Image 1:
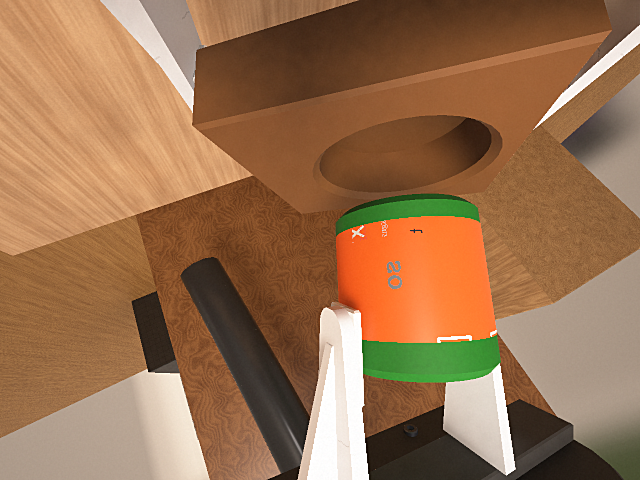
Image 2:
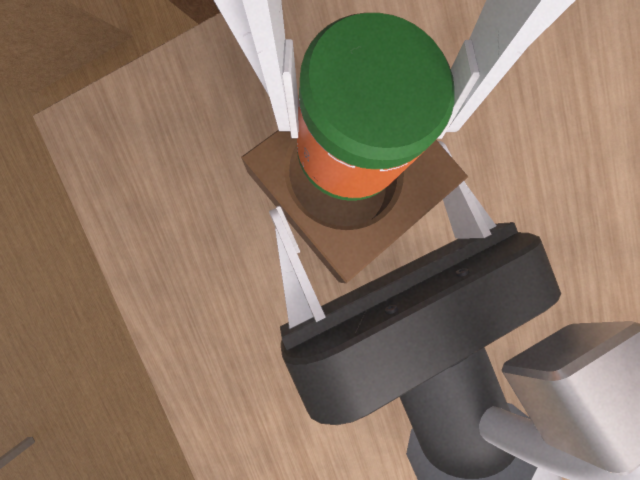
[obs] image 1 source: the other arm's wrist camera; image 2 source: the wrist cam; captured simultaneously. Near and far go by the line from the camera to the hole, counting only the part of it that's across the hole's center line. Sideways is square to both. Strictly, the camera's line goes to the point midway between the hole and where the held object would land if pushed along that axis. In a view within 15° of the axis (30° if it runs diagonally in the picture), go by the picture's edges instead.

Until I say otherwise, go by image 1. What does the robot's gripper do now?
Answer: It's lined up and straight, so push it straight in.
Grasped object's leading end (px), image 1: (401,214)
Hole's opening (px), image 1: (400,169)
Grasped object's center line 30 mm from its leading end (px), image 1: (412,325)
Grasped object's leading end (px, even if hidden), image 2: (348,151)
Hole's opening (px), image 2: (345,170)
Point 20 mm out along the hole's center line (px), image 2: (356,148)
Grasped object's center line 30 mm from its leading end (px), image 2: (371,102)
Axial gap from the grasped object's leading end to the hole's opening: 12.4 mm
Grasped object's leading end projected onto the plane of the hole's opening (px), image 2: (342,164)
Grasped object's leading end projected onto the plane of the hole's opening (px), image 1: (397,173)
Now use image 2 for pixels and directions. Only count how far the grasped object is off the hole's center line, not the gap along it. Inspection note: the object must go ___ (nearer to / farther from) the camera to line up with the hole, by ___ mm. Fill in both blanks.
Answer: Nearer to, 1.6 mm
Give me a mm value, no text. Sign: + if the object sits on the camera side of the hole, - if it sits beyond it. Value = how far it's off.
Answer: -1.6
